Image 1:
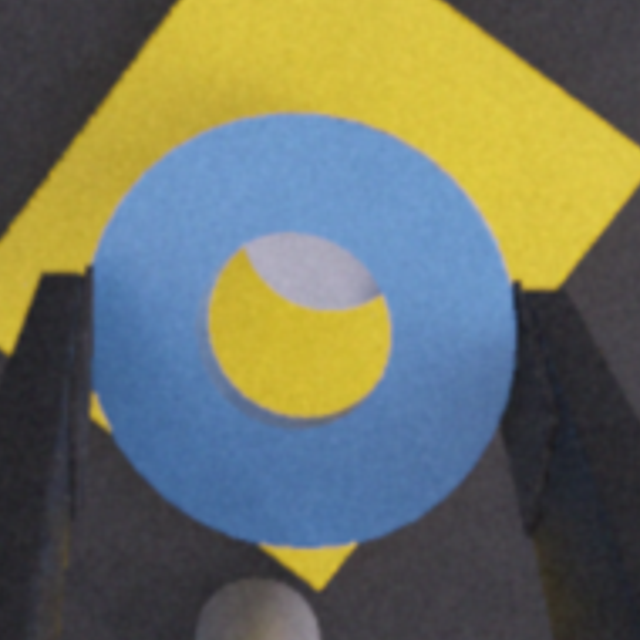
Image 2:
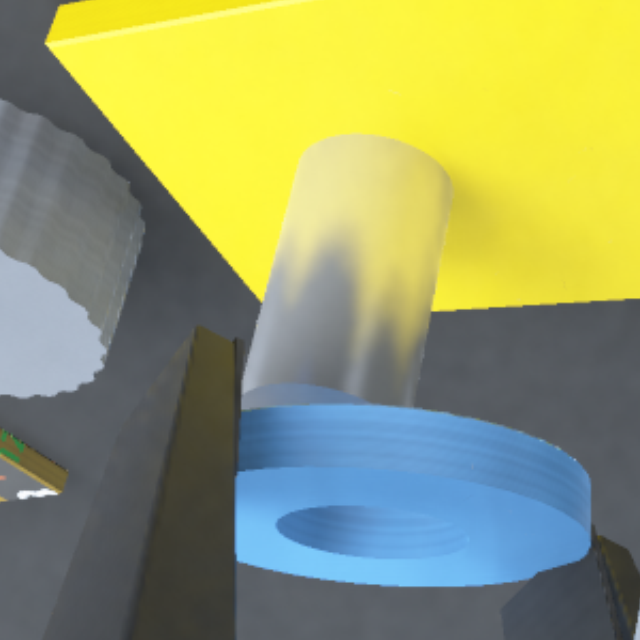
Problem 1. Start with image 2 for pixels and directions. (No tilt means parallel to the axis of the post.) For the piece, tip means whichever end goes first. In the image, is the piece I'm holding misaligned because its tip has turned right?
No
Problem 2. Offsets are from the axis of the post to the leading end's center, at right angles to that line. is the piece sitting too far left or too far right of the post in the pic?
too far right
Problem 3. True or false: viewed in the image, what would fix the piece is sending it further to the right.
False
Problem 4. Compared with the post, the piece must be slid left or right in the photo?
Left
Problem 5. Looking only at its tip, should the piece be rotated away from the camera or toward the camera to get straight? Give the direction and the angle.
Away from the camera, 6°
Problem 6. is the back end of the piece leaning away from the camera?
yes
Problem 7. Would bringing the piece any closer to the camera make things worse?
Yes
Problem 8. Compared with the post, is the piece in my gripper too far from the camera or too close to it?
It's too close to the camera.
